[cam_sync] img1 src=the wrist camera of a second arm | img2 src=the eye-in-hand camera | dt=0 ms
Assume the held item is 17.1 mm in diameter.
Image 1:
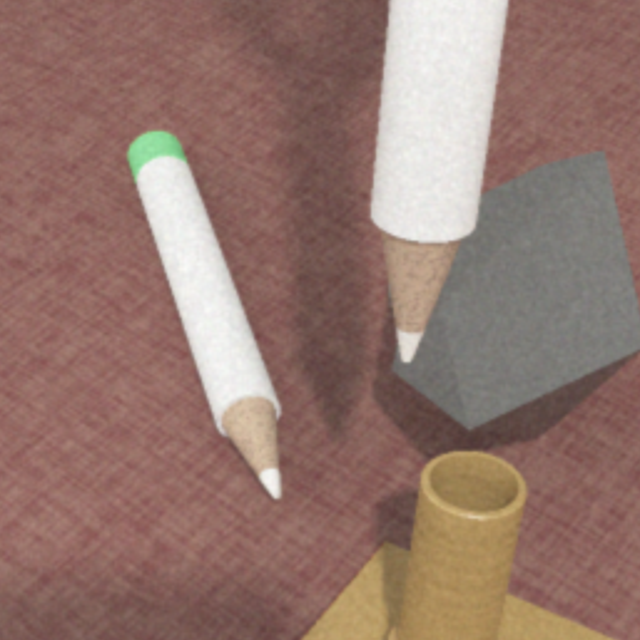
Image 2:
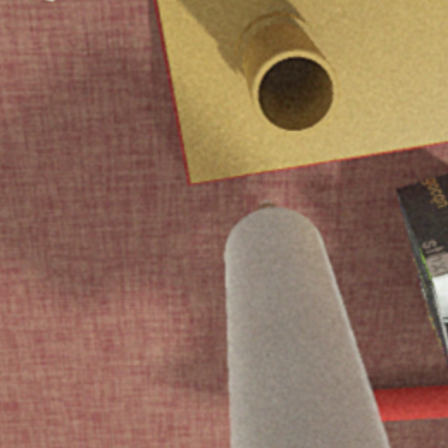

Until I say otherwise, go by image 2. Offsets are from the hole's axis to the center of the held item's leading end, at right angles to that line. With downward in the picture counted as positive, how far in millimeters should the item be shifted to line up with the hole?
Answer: -16.0 mm

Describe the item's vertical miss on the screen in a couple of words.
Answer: Too far down

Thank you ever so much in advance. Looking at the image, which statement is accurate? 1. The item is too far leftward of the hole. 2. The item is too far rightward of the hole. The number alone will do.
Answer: 1

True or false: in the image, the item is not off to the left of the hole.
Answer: False
